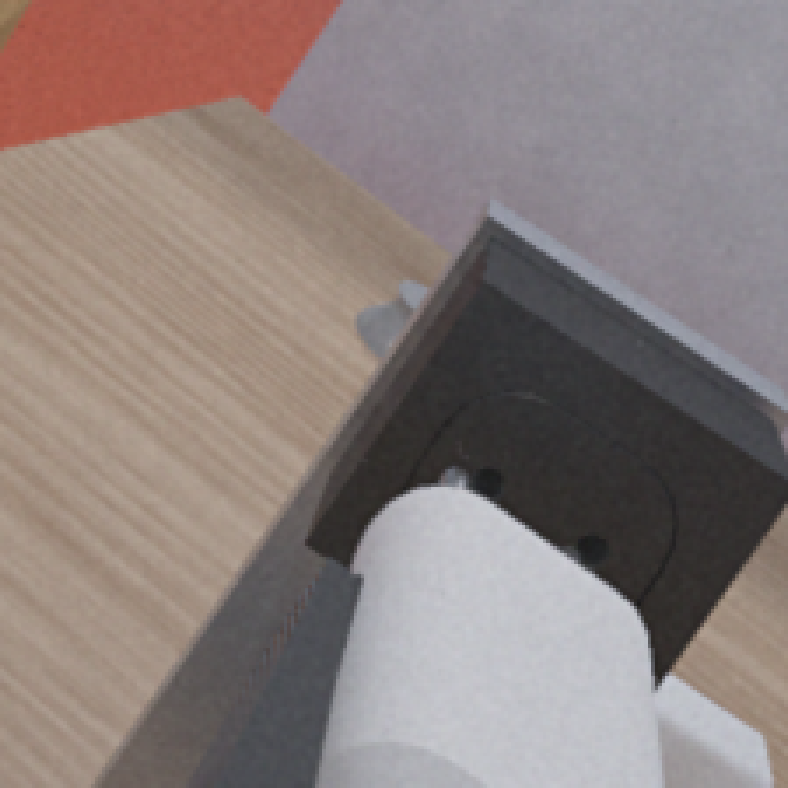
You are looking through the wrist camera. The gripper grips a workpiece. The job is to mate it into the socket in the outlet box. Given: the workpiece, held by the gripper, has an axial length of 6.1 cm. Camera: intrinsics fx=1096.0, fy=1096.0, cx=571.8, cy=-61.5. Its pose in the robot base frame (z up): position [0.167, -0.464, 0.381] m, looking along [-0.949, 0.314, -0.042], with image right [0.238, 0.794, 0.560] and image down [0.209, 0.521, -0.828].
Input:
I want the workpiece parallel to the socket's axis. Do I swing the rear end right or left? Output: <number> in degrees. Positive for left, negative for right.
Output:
-1
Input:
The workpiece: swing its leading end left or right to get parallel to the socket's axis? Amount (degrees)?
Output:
Left, 1°
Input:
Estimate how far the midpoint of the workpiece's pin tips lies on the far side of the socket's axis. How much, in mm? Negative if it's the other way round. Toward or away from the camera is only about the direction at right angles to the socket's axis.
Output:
-7.0
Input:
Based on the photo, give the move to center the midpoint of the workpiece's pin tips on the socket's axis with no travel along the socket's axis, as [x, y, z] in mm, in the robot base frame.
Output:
[2.0, 6.9, -3.8]
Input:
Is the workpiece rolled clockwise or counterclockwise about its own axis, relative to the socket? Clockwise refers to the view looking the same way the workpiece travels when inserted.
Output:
Clockwise
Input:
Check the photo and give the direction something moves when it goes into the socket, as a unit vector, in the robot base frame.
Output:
[-0.96, 0.27, 0.00]
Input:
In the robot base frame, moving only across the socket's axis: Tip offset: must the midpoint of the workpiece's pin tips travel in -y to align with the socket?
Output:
No
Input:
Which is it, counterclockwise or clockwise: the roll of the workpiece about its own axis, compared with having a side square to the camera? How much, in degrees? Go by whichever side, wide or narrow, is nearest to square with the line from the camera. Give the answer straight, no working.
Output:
Clockwise, 31°
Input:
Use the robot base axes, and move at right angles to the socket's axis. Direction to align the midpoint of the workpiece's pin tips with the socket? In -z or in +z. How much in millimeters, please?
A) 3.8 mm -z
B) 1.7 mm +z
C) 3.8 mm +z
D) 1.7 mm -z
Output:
A
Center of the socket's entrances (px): [539, 518]
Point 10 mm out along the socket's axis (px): [538, 559]
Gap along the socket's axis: 12.1 mm
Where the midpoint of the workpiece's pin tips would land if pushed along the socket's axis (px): [514, 473]
